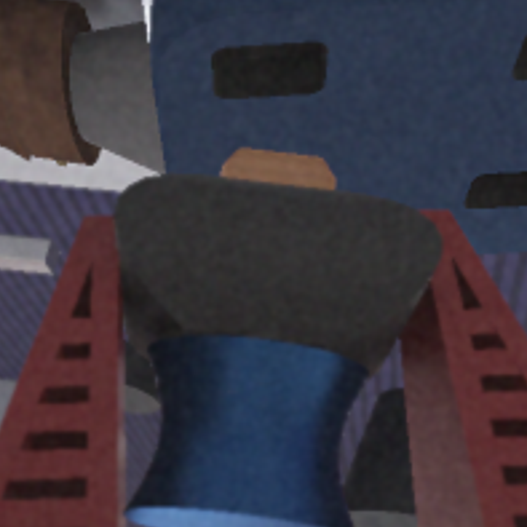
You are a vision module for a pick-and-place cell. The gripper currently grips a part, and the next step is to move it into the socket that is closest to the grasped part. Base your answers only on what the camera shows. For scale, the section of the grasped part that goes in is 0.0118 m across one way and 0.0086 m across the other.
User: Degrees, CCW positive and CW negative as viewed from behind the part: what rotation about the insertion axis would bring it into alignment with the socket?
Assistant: 4.5°
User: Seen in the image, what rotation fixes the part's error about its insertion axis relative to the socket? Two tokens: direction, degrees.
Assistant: anticlockwise 4.5
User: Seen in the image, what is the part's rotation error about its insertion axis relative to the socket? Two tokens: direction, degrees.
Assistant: clockwise 4.5
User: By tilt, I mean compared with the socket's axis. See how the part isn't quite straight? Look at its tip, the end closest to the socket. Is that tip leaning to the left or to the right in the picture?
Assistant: Right
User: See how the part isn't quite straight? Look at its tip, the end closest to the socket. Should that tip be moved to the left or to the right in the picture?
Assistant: Left
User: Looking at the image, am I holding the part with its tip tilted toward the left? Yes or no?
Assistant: No
